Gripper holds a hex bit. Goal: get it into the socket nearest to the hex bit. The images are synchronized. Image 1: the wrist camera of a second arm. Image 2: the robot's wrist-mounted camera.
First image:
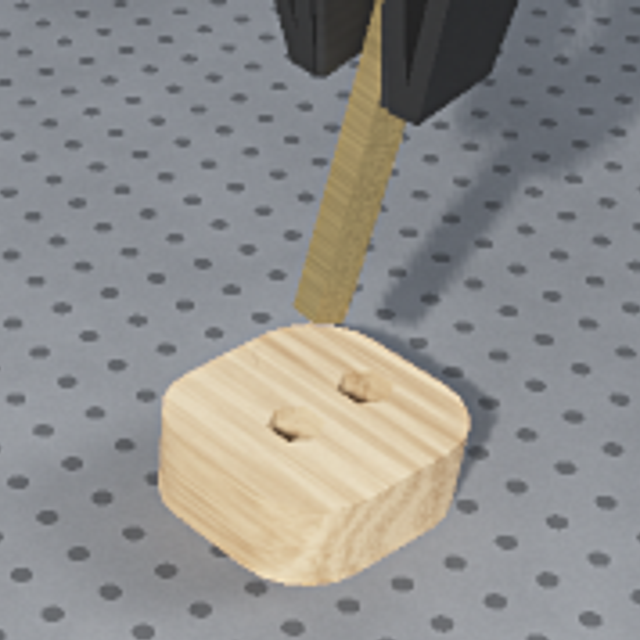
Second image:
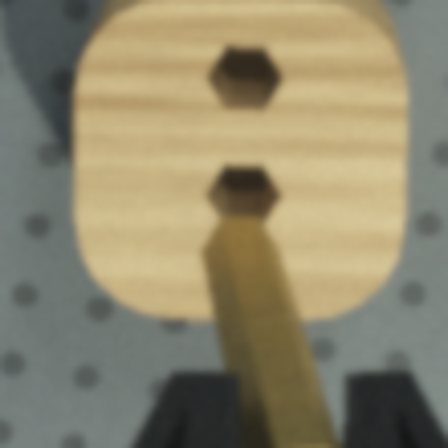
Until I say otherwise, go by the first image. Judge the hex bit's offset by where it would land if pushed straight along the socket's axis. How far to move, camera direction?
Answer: 1.5 mm toward the camera.
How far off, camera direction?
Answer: 1.5 mm too far from the camera.
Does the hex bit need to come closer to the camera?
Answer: Yes.
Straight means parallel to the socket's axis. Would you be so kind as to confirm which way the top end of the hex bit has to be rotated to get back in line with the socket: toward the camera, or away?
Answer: Away
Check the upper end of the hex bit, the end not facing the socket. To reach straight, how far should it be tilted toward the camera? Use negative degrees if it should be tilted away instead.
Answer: -3°
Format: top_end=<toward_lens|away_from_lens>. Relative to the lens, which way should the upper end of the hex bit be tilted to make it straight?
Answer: top_end=away_from_lens
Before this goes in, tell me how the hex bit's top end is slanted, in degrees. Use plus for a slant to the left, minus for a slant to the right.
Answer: -7°
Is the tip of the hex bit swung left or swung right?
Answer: It's swung left.
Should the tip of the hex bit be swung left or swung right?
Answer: It should be swung right.
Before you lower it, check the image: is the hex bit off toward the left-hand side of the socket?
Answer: No
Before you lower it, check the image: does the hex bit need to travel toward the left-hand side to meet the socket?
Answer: Yes
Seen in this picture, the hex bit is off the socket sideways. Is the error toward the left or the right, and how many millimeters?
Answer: Toward the right, 1.3 mm
